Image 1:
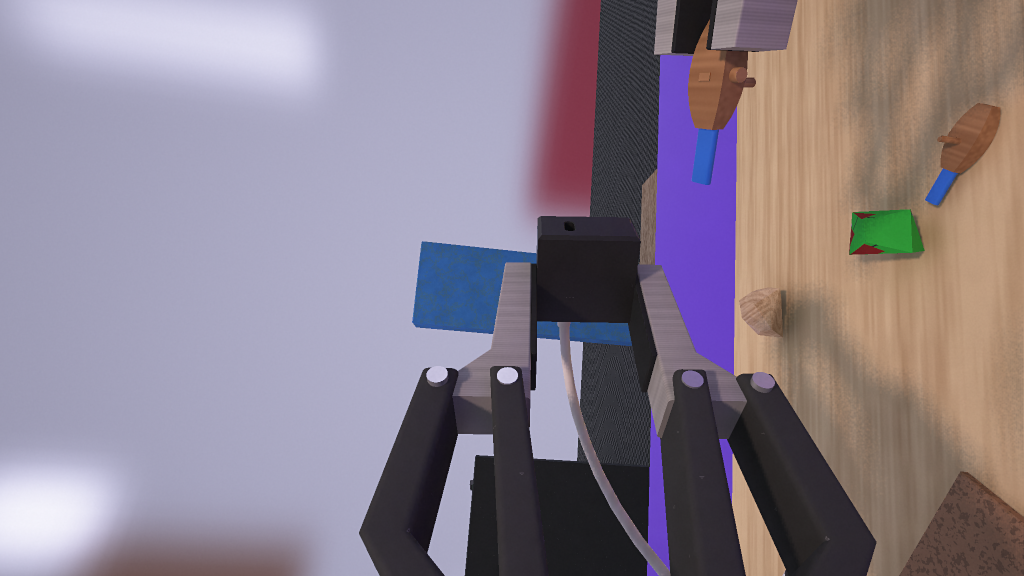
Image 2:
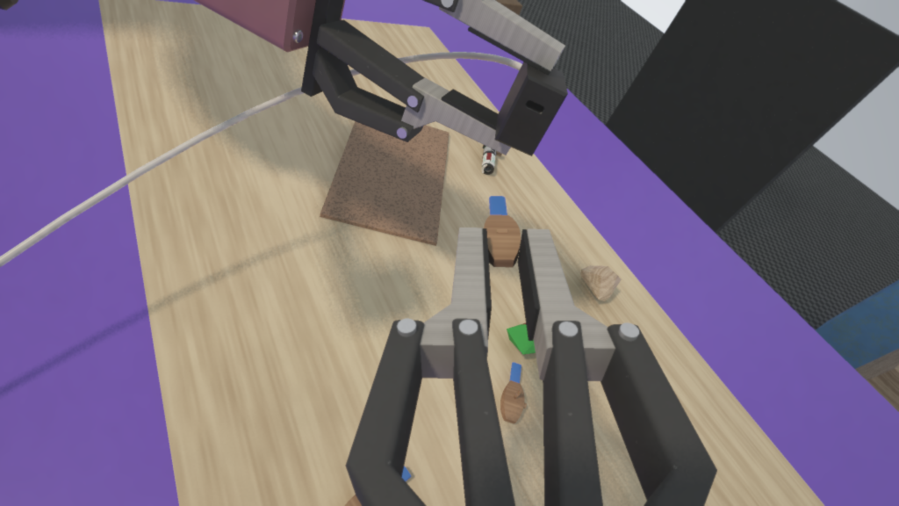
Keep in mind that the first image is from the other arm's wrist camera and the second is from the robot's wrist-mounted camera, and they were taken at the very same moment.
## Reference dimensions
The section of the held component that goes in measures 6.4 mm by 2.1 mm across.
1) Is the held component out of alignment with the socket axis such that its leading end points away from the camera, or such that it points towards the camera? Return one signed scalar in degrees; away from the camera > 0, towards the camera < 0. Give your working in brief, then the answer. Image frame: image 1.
If it were straight, the held component would be seen about 75° from end-on
It's seen about 81° from end-on
Its back end leans 81 - 75 = 6° away from the camera, so its leading end points towards the camera
Answer: -6

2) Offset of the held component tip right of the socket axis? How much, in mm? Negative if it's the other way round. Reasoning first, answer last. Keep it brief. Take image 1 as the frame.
Leading end at (700, 182), socket at (569, 225)
Gap along the axis ≈ 11.9 mm
Pushed straight in, it lands at (692, 226)
Its miss has a component of 122.3 px right
Scale that way ≈ 3.76 px/mm
Offset = 122.3 / 3.76 = 32.5 mm
Answer: +32.5

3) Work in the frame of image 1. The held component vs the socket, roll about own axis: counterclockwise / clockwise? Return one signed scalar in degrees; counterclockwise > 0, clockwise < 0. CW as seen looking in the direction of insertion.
+21

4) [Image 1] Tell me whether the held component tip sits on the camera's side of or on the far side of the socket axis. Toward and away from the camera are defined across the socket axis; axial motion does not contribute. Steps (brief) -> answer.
Image 1: leading end at (700, 182), socket at (569, 225)
Image 2: leading end at (497, 198), socket at (534, 106)
Let g be the gap along the axis, d the offset away from image 1's camera, and s the offset to the right in image 1
s ≈ 32.5 mm
In image 1 it looks 12.7 mm out along the axis: 0.94 g + 0.35 d - 0.05 s = 12.7
In image 2 it looks -16.5 mm across the axis (right is positive): 0.72 d - 0.7 s = -16.5
Solving: g = 12.0 mm, d = 8.7 mm
Answer: far side

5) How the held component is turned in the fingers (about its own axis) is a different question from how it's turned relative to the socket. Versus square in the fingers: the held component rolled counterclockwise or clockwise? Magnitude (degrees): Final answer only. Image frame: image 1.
0°
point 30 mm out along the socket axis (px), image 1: (576, 108)
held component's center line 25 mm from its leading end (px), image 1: (716, 78)
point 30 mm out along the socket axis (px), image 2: (537, 142)
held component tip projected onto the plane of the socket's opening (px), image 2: (498, 182)
